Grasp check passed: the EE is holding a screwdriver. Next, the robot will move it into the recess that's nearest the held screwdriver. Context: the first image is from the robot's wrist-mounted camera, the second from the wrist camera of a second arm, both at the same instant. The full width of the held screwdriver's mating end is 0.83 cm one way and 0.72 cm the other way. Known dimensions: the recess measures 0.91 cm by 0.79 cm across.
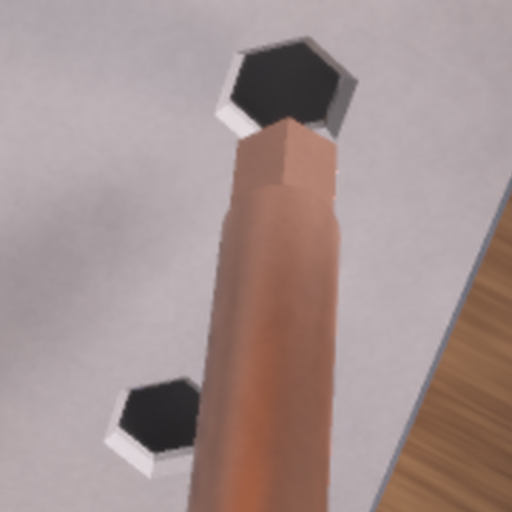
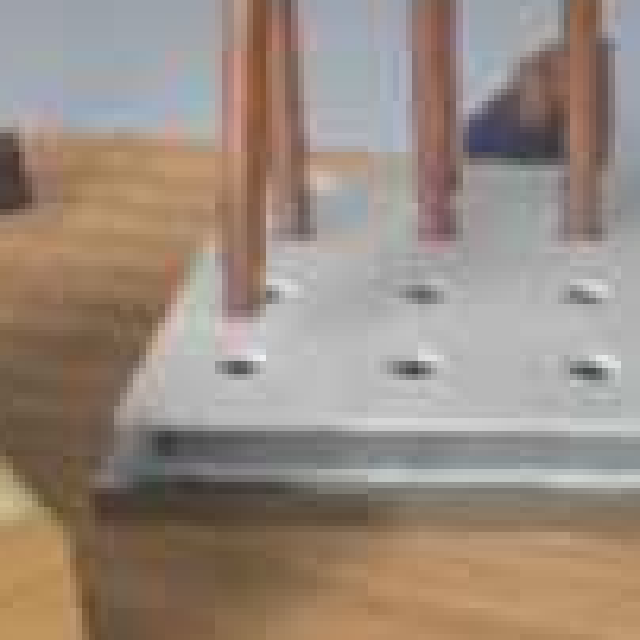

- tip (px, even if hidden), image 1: [286, 163]
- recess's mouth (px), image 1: [286, 97]
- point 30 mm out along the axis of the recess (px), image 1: [313, 328]
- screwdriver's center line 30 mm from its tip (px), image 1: [266, 402]
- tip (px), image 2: [240, 312]
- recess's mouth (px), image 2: [241, 362]
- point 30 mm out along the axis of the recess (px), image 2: [227, 209]
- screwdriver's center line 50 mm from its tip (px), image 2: [247, 45]
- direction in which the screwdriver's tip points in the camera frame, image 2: [-0.03, 0.86, 0.51]
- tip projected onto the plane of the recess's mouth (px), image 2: [245, 362]
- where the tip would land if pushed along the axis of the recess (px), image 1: [278, 92]

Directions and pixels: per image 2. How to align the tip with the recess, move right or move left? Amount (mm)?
left, 0.6 mm

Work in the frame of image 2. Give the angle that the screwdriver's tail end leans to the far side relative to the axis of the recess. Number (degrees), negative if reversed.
-2

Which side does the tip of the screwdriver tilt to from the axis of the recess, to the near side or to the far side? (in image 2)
far side

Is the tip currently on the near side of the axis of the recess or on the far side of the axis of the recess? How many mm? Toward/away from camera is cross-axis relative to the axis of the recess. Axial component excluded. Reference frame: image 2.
near side, 0.4 mm

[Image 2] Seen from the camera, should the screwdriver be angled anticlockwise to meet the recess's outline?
No

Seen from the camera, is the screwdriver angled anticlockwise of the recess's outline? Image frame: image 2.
Yes

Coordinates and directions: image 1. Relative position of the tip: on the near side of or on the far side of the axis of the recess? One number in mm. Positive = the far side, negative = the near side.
-0.5
